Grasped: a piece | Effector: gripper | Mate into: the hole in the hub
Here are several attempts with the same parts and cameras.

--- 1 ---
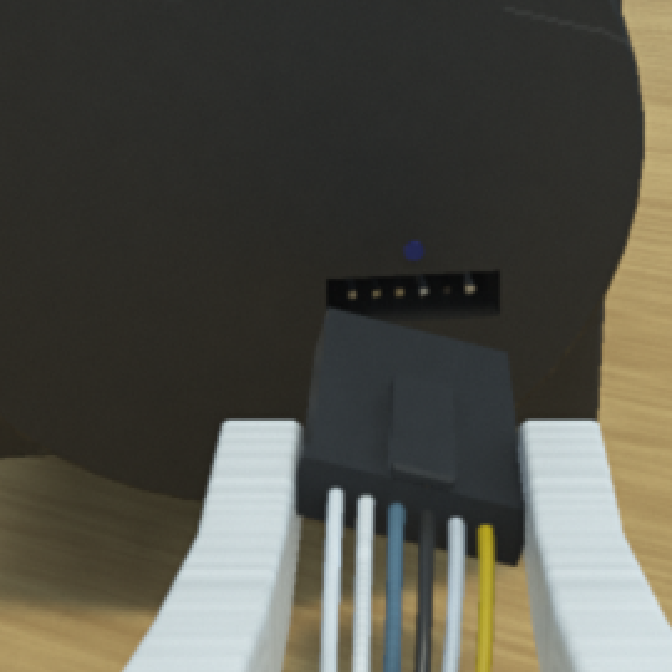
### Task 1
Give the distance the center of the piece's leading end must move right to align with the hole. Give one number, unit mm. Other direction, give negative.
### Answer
1.6

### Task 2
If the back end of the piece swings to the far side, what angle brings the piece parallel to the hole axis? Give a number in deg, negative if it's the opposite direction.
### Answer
2

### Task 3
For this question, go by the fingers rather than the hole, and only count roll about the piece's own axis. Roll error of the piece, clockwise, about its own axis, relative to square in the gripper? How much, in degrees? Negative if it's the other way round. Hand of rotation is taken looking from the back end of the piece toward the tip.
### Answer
16

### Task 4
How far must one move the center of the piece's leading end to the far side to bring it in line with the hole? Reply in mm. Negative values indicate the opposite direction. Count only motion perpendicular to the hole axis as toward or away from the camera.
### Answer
0.9

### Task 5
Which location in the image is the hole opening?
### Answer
[413, 297]

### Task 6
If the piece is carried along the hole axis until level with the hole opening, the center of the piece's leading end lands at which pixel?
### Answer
[396, 294]

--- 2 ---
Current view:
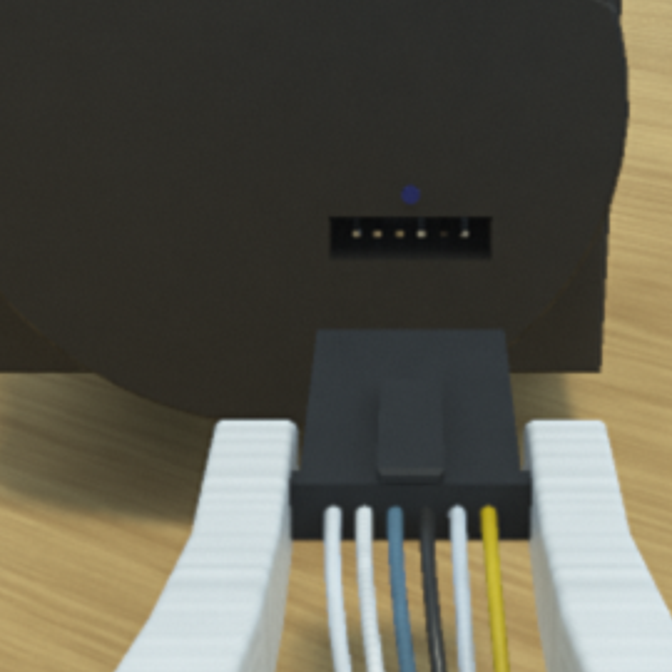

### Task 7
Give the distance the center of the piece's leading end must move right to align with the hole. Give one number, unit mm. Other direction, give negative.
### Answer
0.0

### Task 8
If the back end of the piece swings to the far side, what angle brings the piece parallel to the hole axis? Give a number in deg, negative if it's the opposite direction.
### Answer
0

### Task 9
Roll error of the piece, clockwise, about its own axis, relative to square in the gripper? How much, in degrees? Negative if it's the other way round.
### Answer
0

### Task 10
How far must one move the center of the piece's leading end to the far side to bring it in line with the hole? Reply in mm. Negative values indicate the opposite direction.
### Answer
0.0

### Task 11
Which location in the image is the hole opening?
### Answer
[410, 238]

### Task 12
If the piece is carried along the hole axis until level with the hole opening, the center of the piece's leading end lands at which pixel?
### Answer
[410, 238]

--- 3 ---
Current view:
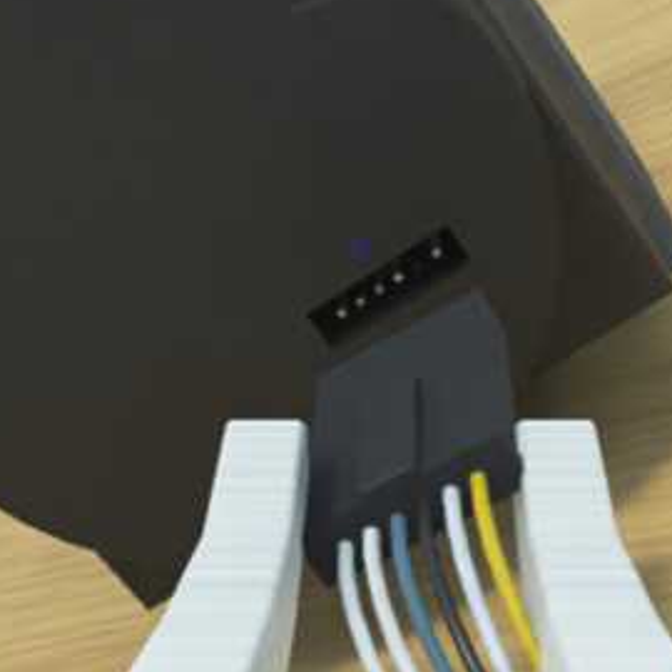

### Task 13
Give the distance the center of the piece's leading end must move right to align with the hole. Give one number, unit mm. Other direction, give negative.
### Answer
-1.9

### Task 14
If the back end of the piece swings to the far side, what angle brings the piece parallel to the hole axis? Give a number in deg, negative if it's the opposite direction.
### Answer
-1

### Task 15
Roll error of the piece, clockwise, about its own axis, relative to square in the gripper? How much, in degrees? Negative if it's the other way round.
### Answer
-31

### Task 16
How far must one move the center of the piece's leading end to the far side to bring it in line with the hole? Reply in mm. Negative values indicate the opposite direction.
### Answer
1.1

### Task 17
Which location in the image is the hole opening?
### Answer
[389, 289]

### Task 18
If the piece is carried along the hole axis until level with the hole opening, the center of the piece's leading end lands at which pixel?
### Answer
[405, 279]

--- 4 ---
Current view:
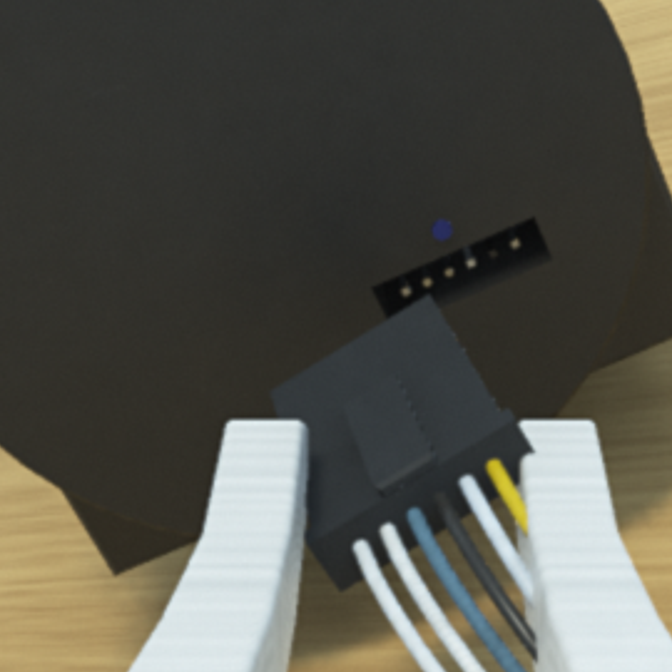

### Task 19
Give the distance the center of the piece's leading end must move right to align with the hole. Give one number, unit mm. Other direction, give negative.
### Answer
11.8

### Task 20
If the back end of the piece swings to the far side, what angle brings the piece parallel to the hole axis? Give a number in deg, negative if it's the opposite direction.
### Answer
0

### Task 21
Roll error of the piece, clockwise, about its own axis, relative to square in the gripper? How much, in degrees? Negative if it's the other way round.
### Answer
-29

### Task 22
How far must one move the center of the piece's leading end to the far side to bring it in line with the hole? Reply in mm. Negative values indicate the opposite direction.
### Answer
-1.5

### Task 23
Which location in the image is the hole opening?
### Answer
[462, 273]

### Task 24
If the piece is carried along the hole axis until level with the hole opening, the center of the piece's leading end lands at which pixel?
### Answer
[354, 311]

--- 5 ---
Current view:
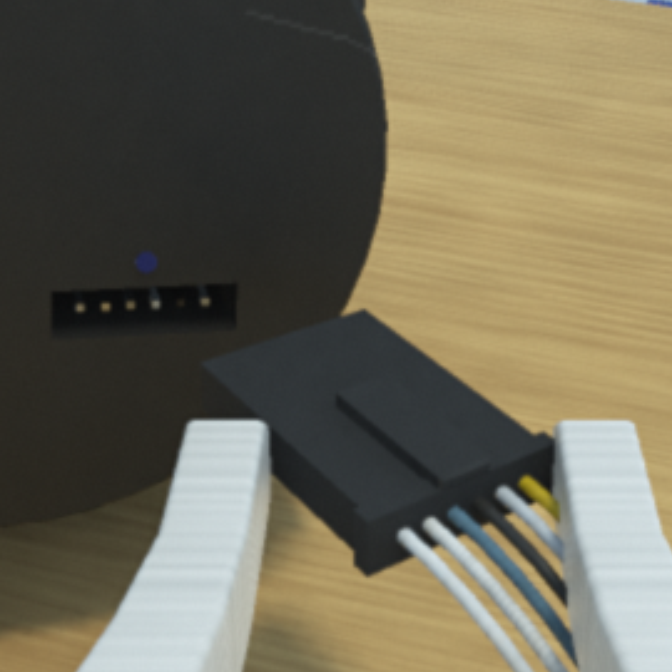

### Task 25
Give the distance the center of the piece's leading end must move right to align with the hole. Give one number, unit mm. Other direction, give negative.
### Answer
-11.0

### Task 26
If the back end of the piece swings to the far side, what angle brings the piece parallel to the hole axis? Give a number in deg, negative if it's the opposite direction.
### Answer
-7

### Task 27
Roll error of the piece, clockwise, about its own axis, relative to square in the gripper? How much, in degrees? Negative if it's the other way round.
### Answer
2

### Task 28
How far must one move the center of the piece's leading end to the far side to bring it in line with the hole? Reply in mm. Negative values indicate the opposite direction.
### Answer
-3.0

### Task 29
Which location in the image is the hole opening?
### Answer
[145, 311]

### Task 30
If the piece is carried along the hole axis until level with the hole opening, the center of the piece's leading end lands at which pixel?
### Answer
[258, 298]

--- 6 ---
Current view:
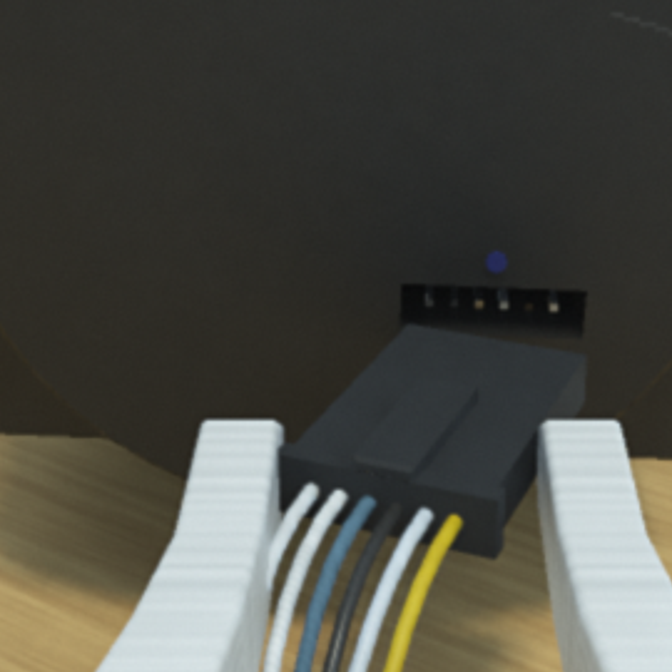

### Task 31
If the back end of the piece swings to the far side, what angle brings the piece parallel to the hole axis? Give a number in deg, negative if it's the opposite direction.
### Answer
4

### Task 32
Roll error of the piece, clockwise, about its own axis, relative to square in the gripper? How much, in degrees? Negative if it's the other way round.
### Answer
0

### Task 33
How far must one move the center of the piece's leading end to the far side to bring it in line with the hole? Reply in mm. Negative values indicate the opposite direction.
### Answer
-2.4

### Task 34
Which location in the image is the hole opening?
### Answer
[492, 311]

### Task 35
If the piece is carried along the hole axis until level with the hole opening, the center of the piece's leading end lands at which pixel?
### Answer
[493, 333]

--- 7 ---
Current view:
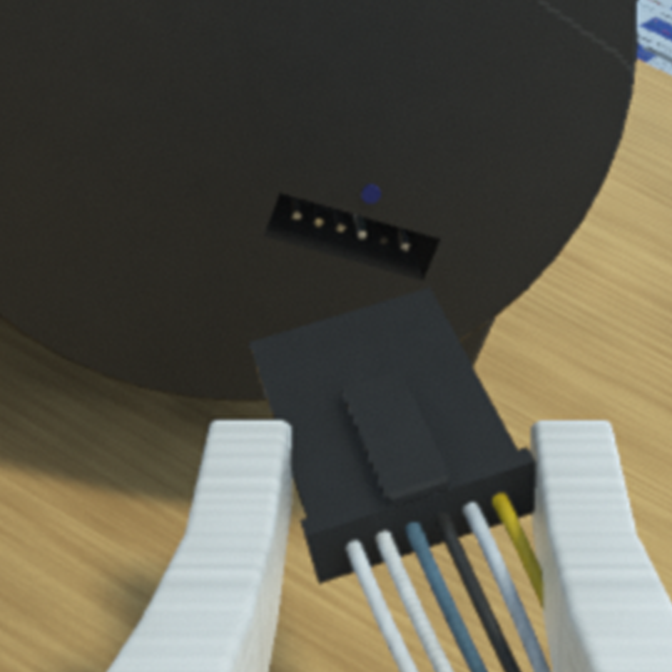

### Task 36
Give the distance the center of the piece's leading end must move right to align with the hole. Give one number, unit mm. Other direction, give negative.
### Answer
2.8

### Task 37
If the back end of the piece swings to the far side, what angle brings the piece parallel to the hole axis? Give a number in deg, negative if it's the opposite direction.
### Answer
-5

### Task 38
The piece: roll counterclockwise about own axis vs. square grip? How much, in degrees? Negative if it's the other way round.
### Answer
10

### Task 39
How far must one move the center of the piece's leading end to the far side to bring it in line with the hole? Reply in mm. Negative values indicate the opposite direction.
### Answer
-0.1

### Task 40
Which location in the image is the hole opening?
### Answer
[352, 237]

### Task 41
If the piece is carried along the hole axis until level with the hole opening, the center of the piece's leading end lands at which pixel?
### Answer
[327, 243]

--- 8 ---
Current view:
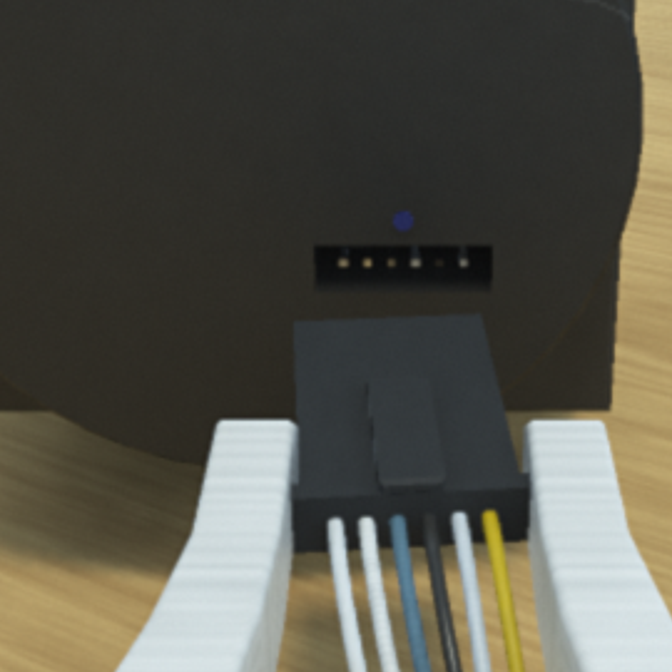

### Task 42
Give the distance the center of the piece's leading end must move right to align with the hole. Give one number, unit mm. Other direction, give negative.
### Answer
1.5

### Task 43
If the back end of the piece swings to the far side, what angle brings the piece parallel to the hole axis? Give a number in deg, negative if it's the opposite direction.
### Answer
-4

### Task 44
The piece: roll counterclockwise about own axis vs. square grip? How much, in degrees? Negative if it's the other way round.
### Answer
0

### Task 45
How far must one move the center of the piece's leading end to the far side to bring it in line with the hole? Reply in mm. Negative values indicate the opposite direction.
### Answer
-2.0

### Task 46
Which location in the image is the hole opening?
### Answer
[403, 269]

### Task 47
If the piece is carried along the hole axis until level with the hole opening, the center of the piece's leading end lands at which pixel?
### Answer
[388, 286]
